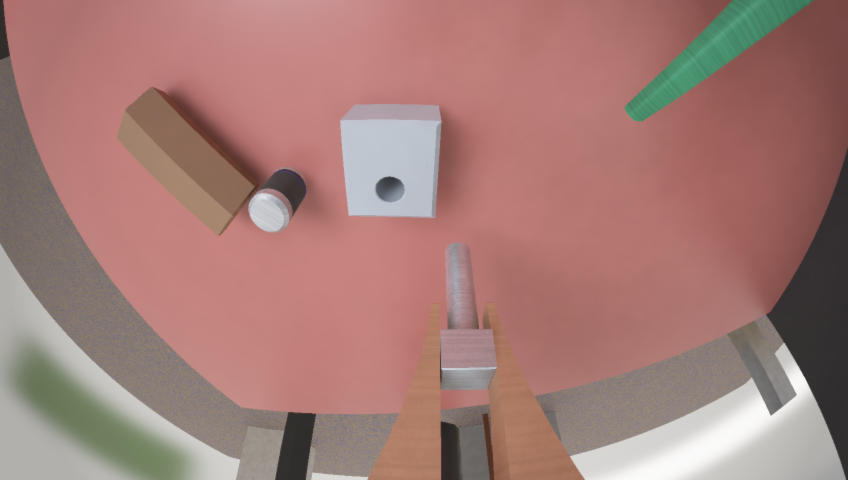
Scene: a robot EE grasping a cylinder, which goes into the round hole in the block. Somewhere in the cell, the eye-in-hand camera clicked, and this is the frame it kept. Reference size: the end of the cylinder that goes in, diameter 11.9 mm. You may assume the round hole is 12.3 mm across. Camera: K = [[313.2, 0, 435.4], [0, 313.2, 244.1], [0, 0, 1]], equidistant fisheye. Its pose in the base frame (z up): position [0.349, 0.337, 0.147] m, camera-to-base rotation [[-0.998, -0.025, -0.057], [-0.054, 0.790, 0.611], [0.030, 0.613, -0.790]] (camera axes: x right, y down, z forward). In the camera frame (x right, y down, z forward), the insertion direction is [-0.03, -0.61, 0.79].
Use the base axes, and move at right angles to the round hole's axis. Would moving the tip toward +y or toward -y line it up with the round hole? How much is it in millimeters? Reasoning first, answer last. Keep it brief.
Move to the right ≈ -29.8 mm, along [-1.00, -0.04, 0.00]
Move away from the viewer ≈ -31.3 mm, along [-0.04, 1.00, 0.00]
y: -29.8 × -0.04 + -31.3 × 1.0 = -30.1 mm
Answer: -y, 30.1 mm
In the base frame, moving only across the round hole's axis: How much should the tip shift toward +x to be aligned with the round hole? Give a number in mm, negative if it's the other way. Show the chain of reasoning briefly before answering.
Move to the right ≈ -29.8 mm, along [-1.00, -0.04, 0.00]
Move away from the viewer ≈ -31.3 mm, along [-0.04, 1.00, 0.00]
x: -29.8 × -1.0 + -31.3 × -0.04 = 31.1 mm
Answer: 31.1
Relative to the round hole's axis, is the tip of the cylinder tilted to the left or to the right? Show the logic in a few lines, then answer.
Tip at (457, 250)
50 mm back along its center line: (464, 342)
If it were straight, that would be at (468, 338)
The difference has a component of 4.0 px to the left
At about 2.75 px/mm, that's 4.0 / 2.75 = 1.5 mm
Its back end leans asin(1.5 / 50) = 2° that way, so its tip points to the right
Answer: right
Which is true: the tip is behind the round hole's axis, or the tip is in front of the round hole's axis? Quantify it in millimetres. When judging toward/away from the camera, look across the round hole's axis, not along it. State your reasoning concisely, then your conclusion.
Tip at (457, 250), round hole at (390, 190)
Gap along the axis ≈ 1.8 mm
Pushed straight in, it lands at (457, 248)
Its miss has a component of 58.6 px away from the viewer
Scale that way ≈ 1.87 px/mm
Offset = 58.6 / 1.87 = 31.3 mm
Answer: behind, 31.3 mm
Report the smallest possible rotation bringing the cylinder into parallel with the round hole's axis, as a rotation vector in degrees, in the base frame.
[3, -2, 0]
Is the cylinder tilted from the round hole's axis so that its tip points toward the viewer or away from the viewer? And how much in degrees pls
toward, 3 deg
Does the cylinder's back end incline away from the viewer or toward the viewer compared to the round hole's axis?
away
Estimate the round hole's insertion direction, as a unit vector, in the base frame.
[0.00, 0.00, -1.00]
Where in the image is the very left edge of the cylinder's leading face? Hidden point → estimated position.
(447, 250)
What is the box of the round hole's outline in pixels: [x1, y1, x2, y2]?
[375, 177, 404, 202]
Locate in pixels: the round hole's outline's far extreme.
(391, 202)
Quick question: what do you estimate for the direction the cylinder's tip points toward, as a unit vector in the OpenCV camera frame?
[0.00, -0.65, 0.76]
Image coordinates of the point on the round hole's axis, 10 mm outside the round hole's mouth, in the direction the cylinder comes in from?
(387, 202)
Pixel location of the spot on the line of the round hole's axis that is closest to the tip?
(389, 192)
